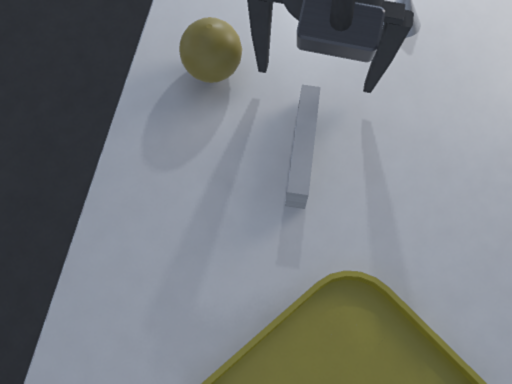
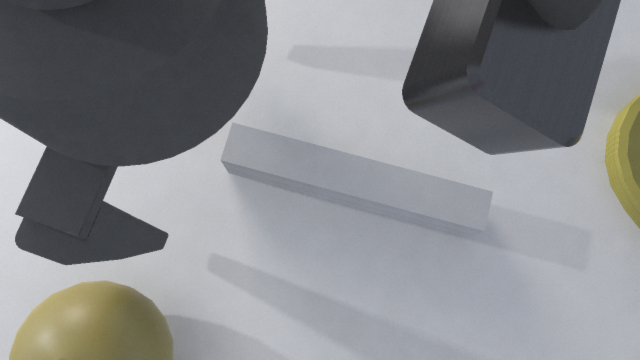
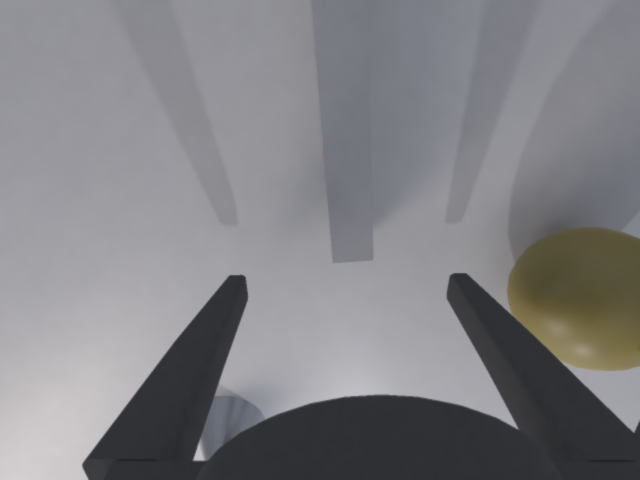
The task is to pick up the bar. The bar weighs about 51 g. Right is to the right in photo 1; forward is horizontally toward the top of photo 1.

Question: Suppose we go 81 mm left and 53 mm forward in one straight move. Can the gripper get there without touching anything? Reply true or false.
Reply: false
